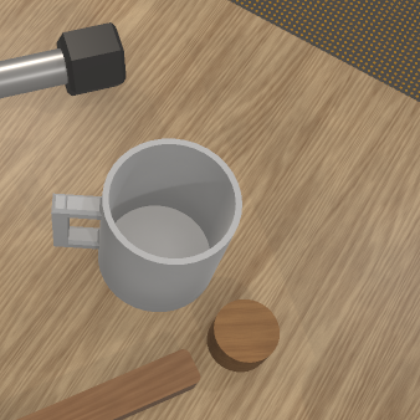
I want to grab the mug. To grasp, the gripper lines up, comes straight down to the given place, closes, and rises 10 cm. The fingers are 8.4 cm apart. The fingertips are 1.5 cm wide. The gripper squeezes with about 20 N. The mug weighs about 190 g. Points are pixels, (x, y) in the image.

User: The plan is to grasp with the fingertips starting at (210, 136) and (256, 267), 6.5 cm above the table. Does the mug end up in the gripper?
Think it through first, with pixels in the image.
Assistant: Way in: clear.
The fingers overlap it by 1.8 cm from their tips.
They only catch its edge, so the first finger pushes it aside.
Answer: No.
